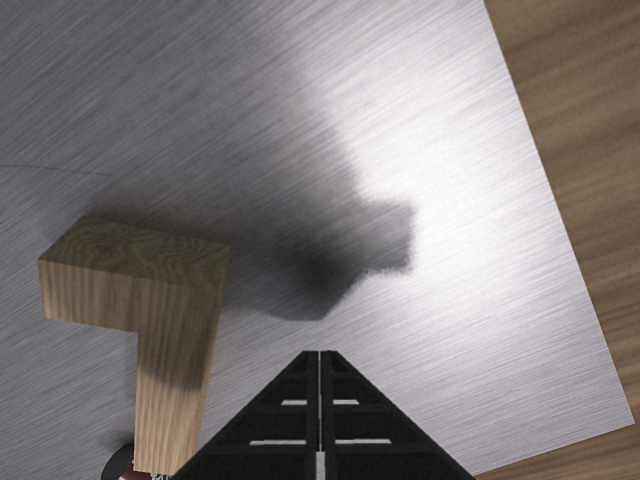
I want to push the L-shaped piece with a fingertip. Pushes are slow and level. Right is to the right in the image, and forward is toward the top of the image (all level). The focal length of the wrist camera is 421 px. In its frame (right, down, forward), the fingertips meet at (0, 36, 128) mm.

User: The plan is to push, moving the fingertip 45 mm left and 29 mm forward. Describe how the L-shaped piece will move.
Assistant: It slides, and turns counterclockwise by about 30° (seen from above).

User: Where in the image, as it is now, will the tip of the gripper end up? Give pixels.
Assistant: (150, 282)

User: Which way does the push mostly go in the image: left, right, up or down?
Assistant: left

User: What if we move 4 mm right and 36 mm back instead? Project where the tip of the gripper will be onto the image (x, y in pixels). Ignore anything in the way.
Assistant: (332, 432)

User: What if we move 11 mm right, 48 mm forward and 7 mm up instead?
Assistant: (365, 234)
